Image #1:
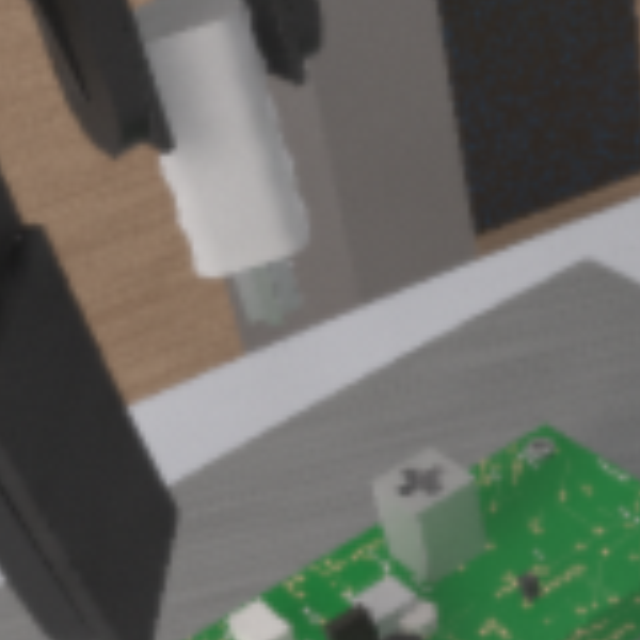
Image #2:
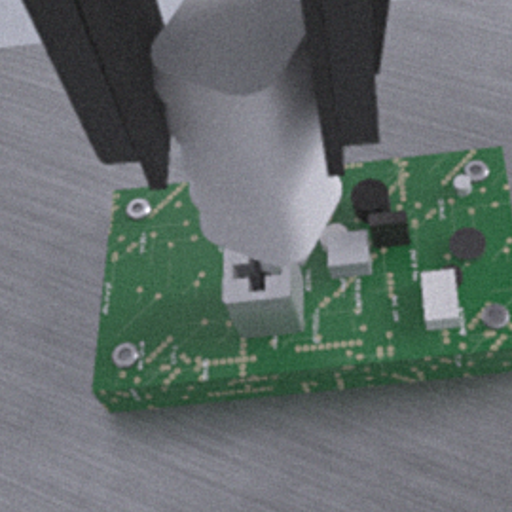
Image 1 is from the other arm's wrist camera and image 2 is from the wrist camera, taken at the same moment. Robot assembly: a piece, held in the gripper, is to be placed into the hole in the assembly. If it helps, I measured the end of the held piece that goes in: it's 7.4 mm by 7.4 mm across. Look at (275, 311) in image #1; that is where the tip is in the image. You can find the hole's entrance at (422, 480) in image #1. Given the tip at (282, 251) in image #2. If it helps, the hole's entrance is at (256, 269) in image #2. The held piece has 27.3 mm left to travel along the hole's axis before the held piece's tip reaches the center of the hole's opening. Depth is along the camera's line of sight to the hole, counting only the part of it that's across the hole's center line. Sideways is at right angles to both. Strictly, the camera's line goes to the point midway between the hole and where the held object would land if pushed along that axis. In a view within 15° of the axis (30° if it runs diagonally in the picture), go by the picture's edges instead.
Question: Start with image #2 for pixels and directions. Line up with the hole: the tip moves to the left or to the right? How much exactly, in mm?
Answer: left, 4 mm
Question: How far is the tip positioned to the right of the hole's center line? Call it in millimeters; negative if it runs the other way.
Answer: 4
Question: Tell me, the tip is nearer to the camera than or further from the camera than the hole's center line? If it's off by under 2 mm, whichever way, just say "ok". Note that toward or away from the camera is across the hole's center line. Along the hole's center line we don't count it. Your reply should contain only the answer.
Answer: nearer
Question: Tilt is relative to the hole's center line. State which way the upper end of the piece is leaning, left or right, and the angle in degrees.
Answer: Right, 4 degrees
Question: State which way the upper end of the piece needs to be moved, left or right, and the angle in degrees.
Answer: Left, 4 degrees
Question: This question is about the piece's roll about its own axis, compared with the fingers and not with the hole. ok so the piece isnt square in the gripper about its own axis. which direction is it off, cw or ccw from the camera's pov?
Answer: cw
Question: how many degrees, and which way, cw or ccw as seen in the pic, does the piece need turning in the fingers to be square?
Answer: 27° ccw
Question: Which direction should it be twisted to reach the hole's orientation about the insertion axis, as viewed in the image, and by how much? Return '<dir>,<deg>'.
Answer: counterclockwise,27
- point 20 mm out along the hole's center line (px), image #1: (396, 361)
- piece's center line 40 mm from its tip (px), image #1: (190, 43)
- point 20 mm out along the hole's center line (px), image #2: (229, 203)
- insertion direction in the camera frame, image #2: [0.11, 0.61, 0.78]
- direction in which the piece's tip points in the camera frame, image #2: [0.05, 0.62, 0.78]
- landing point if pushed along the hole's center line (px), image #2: (314, 340)
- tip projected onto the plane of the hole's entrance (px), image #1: (318, 472)
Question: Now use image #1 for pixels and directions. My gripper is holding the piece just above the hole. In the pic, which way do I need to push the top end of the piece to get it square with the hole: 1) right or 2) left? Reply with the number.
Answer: 1
